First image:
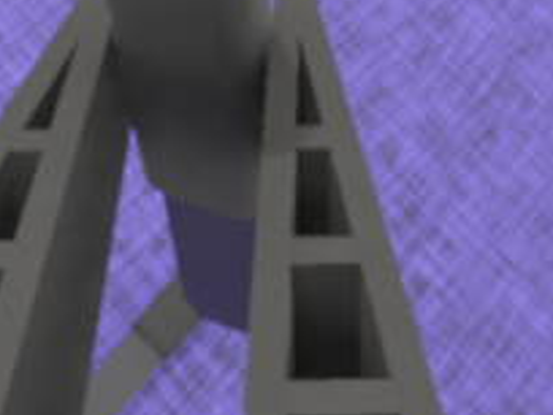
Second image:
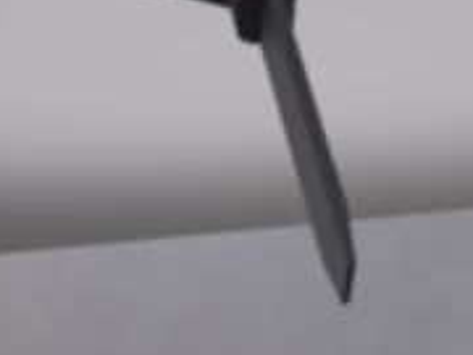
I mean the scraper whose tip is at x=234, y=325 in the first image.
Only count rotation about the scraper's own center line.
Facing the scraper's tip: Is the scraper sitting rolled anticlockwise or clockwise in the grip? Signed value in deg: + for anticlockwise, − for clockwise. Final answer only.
+20
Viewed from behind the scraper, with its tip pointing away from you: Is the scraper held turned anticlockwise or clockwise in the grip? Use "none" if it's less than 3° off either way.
Clockwise
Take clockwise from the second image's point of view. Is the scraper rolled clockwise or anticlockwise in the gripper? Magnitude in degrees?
Anticlockwise, 20°
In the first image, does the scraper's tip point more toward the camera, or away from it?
Away
